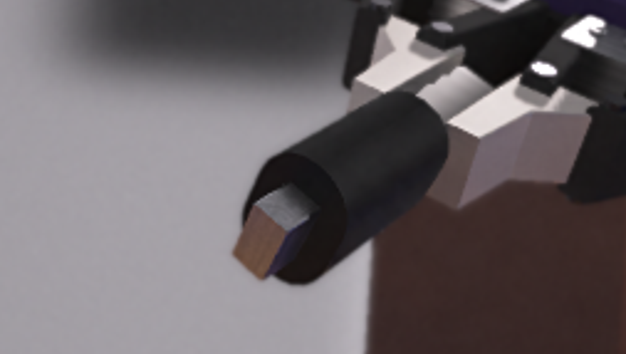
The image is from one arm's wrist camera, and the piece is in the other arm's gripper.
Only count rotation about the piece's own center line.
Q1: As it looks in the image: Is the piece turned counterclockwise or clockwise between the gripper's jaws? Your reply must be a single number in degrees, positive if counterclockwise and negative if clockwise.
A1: -14.3

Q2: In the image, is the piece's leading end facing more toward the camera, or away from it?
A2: Toward

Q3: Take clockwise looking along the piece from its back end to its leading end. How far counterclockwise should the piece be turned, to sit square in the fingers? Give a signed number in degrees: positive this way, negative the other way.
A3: -14.3

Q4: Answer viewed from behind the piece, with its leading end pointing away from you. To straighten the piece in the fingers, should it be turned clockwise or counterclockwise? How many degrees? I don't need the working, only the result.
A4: 14.3 degrees clockwise
